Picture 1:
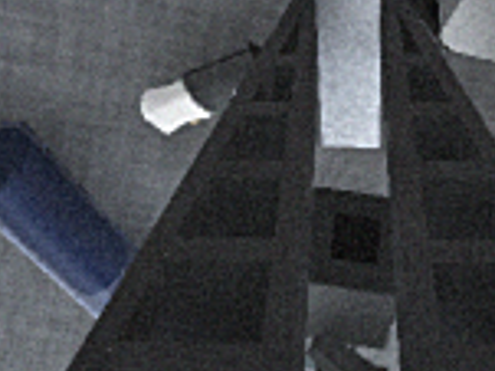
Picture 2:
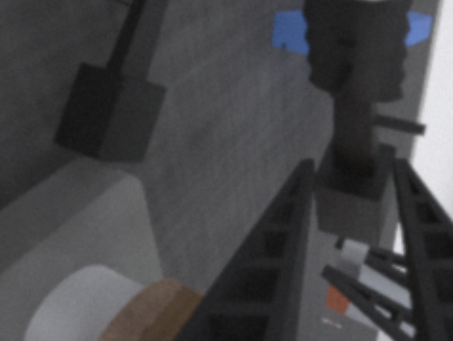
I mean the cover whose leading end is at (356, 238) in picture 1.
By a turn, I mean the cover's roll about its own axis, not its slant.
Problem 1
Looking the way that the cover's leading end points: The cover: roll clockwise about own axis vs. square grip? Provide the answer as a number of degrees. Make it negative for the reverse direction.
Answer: 17.8
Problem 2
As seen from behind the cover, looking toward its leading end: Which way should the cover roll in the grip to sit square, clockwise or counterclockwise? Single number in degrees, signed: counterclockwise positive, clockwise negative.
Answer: 17.8
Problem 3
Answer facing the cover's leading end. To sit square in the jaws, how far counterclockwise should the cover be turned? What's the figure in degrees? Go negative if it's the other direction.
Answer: -17.8
